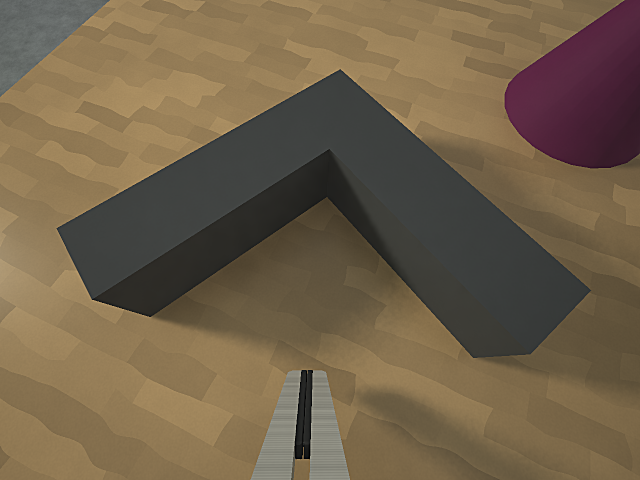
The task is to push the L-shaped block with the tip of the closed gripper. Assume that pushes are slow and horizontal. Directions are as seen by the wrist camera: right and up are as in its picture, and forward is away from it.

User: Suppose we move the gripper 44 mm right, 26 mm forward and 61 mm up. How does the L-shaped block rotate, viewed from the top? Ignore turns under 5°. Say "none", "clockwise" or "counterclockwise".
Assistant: counterclockwise

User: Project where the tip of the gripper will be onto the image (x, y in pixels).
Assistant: [413, 204]

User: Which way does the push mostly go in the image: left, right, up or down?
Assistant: up

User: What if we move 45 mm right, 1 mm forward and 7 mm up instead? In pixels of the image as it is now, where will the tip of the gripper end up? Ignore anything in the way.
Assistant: [435, 353]
